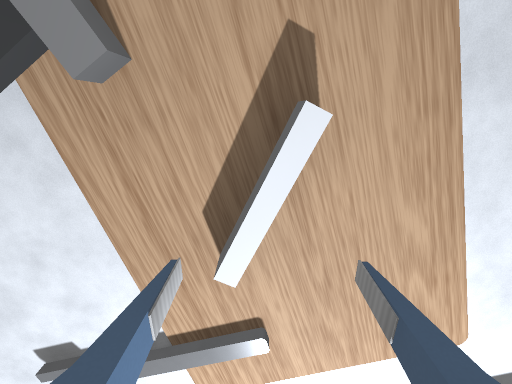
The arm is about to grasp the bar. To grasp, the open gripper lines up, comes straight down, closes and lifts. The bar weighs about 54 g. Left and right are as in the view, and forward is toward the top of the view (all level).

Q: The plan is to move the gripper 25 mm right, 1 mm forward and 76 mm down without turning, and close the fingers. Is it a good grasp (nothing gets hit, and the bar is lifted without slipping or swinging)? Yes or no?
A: No

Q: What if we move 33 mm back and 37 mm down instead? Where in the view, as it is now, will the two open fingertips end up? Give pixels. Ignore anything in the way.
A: (206, 274) and (324, 276)

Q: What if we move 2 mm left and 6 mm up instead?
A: (172, 278) and (357, 280)

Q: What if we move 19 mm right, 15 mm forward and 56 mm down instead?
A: (239, 186) and (355, 187)

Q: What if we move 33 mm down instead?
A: (200, 228) and (332, 229)
